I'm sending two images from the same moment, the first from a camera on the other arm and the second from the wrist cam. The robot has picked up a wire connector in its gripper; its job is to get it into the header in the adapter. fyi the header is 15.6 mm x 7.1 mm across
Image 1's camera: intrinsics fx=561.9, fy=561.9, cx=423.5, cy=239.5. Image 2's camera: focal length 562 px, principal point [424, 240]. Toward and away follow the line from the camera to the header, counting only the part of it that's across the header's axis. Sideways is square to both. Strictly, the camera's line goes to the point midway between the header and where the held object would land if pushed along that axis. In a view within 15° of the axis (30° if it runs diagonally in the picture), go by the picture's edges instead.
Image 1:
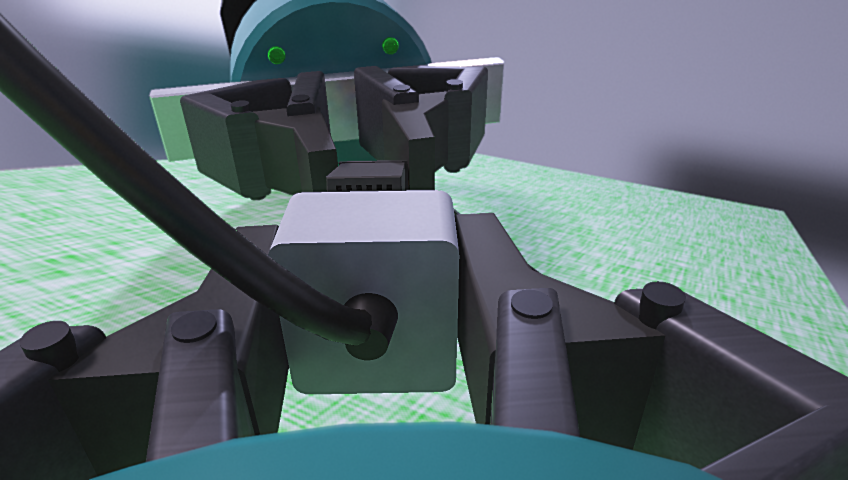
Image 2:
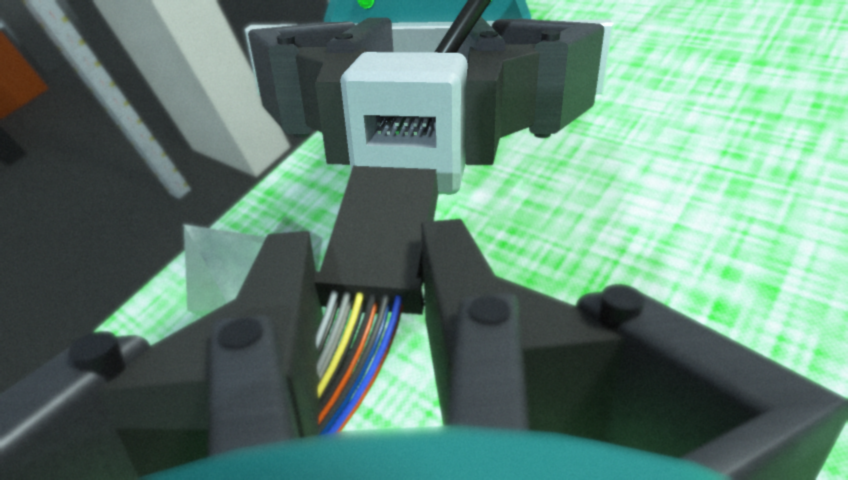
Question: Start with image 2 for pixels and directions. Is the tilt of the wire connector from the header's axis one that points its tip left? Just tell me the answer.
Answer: Yes
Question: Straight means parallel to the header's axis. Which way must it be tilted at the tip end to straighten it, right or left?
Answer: right
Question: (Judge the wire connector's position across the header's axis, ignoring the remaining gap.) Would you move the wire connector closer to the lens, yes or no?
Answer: No
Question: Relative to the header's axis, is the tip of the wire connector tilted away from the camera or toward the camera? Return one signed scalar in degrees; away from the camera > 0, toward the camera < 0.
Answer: -16
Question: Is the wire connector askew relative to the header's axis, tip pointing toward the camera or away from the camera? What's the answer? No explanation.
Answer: Toward
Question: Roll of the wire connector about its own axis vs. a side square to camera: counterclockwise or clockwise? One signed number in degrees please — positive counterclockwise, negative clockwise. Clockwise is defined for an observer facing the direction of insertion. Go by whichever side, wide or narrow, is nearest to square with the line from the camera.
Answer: 16
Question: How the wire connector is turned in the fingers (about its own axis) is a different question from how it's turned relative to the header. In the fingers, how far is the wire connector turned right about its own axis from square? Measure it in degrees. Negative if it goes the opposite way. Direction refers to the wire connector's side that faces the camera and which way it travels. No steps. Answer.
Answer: -5
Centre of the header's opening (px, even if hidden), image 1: [376, 253]
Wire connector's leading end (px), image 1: [364, 192]
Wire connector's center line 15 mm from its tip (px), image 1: [370, 181]
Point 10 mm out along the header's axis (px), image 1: [379, 222]
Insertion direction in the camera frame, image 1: [0.01, 0.53, -0.85]
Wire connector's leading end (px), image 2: [396, 179]
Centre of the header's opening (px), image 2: [400, 131]
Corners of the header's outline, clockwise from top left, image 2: [363, 114], [435, 116], [436, 148], [366, 145]
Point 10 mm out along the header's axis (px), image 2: [390, 150]
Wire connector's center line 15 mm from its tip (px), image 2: [380, 243]
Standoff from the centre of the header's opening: 22.1 mm
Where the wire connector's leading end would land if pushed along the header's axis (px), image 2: [417, 132]
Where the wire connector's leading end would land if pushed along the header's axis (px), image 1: [354, 254]
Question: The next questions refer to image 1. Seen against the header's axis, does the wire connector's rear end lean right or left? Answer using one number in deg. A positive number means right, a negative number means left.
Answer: 3
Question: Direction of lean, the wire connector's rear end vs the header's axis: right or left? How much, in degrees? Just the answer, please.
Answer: 3 deg right
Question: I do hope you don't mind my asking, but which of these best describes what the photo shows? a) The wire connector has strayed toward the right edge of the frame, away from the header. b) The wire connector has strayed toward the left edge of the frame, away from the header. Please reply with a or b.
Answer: b
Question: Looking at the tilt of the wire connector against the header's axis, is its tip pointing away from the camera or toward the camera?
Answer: Toward
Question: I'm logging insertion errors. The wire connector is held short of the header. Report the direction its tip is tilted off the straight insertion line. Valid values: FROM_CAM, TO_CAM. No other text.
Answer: TO_CAM
